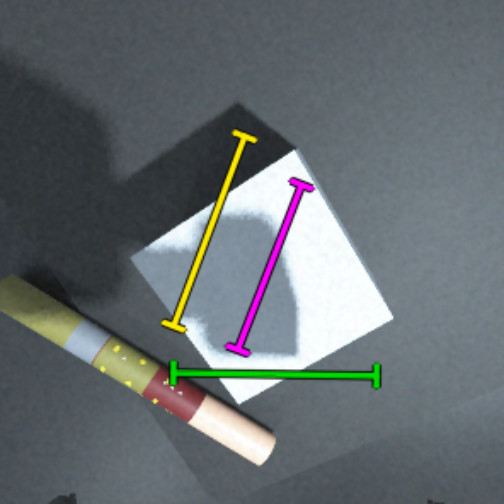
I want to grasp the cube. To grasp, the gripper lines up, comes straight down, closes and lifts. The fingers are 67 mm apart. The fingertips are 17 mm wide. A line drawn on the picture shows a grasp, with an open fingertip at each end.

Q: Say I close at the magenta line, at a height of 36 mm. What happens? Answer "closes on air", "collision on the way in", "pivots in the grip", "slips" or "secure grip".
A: collision on the way in
